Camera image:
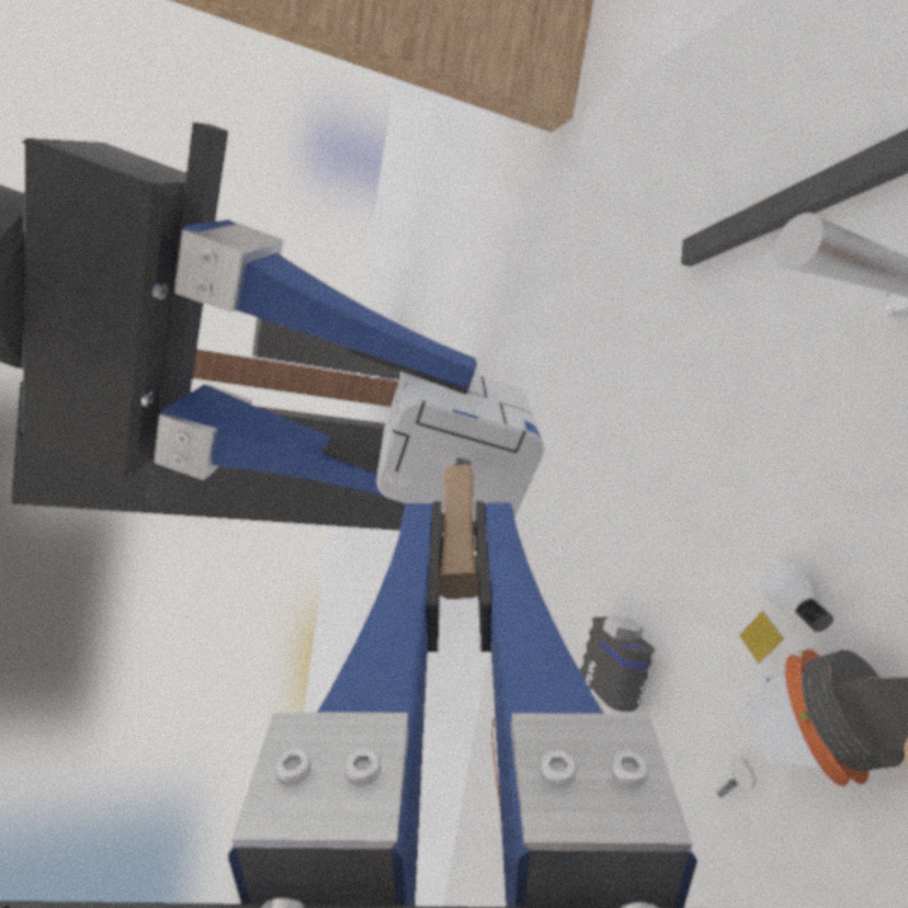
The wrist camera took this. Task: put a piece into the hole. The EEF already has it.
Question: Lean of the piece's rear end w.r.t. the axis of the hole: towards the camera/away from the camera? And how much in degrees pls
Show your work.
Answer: If it were straight, the piece would be seen about 29° from end-on
It's seen about 27° from end-on
Its rear end leans 29 - 27 = 2° towards the camera, so its tip points away from the camera
=> towards, 2°
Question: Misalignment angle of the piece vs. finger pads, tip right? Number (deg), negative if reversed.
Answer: 0
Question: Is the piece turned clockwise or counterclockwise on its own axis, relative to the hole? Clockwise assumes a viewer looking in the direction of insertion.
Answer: counterclockwise
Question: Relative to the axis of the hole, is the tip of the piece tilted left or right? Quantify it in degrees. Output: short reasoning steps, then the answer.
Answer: Tip at (458, 464)
50 mm back along its center line: (459, 574)
If it were straight, that would be at (468, 579)
The difference has a component of 8.3 px left
At about 4.81 px/mm, that's 8.3 / 4.81 = 1.7 mm
Its rear end leans asin(1.7 / 50) = 2° that way, so its tip points right
=> right, 2°
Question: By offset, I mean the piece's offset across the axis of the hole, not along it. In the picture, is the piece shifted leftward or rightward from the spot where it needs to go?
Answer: It's shifted leftward.
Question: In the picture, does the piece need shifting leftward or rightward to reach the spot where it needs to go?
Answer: It needs shifting rightward.
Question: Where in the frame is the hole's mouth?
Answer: (463, 461)
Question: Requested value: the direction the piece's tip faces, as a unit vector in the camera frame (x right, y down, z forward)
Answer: [0.02, -0.45, 0.89]
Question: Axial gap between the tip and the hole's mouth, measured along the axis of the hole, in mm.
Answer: 2.3 mm
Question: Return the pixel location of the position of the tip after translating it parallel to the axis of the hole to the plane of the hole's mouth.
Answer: (458, 460)
